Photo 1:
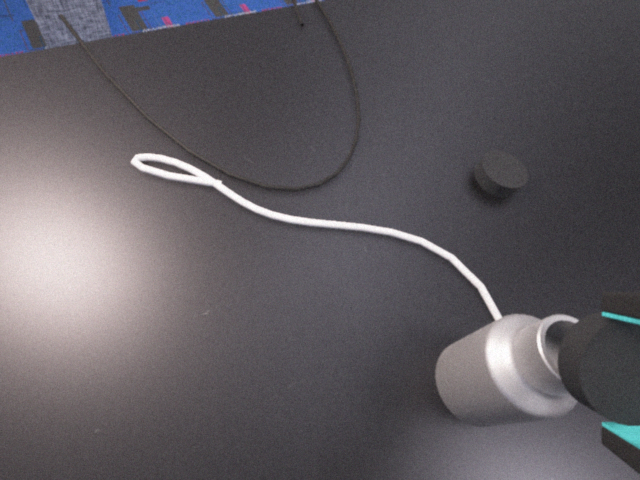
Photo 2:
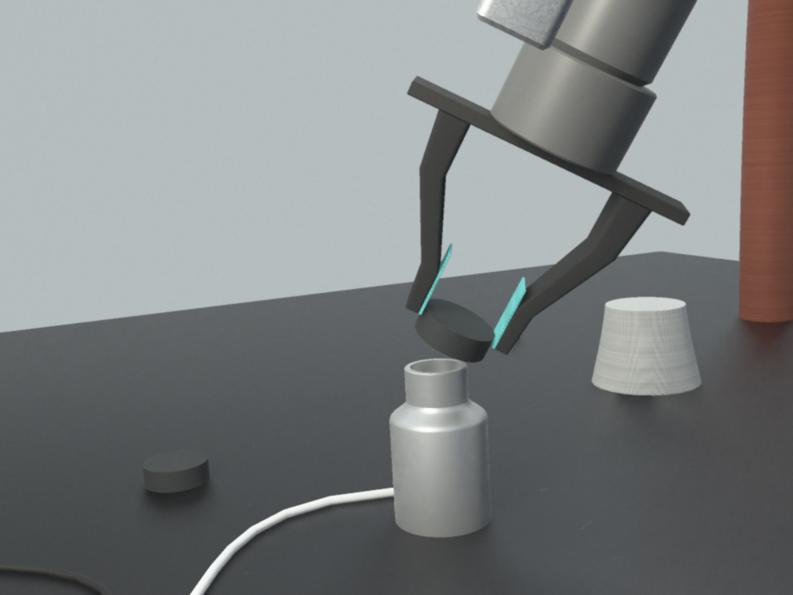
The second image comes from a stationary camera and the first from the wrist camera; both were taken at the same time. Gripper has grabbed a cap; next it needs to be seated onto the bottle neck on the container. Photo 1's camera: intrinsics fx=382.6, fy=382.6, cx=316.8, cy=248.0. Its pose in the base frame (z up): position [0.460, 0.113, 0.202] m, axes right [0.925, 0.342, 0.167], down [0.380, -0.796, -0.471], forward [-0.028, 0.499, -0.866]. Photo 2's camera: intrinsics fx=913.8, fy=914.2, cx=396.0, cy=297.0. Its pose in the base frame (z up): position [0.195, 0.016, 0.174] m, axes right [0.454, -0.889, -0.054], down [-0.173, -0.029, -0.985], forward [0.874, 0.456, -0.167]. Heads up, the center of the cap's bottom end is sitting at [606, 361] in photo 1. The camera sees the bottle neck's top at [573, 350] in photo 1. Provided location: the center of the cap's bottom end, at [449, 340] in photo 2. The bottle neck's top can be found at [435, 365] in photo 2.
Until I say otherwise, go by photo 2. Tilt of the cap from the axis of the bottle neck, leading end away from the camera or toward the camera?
Away
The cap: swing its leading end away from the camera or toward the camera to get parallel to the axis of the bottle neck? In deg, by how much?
Toward, 12°
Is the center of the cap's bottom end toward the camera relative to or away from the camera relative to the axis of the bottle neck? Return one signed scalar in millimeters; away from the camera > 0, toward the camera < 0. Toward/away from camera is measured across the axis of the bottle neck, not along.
1
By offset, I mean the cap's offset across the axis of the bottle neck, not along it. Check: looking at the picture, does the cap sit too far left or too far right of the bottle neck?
Too far right
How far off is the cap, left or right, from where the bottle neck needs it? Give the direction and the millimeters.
7 mm right
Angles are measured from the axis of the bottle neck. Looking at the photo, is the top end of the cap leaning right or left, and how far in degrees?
Right, 28°
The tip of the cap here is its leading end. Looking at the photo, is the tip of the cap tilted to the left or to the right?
To the left.
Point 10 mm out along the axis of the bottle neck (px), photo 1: [594, 343]
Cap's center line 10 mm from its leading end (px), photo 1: [630, 370]
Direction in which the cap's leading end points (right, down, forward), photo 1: [0.00, 0.00, 1.00]
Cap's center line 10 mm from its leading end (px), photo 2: [458, 322]
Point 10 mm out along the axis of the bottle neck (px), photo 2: [434, 344]
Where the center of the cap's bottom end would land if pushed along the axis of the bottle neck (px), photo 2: [450, 364]
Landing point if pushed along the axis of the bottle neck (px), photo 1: [582, 367]
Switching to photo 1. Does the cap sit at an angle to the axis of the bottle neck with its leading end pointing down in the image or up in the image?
Up
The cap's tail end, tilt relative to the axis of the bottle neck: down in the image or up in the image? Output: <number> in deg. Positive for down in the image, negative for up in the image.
25
